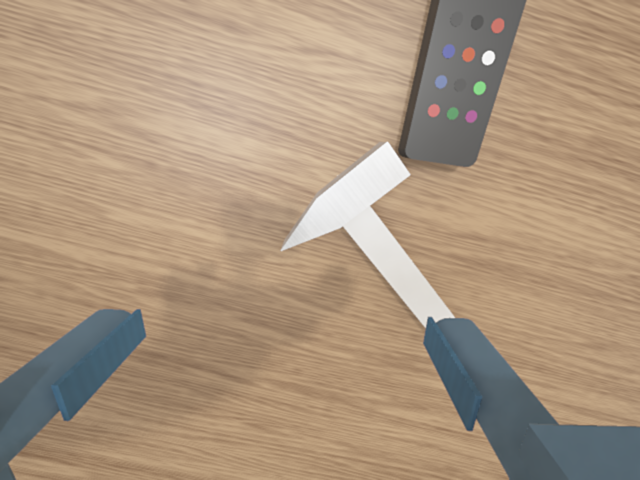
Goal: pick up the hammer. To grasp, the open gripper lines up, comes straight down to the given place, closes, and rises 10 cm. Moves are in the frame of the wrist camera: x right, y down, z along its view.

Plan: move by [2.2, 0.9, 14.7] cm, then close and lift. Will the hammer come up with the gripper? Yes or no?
No

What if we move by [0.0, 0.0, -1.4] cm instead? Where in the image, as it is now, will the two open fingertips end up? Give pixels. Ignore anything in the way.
[109, 340] and [445, 349]

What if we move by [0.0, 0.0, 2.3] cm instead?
[182, 304] and [402, 310]
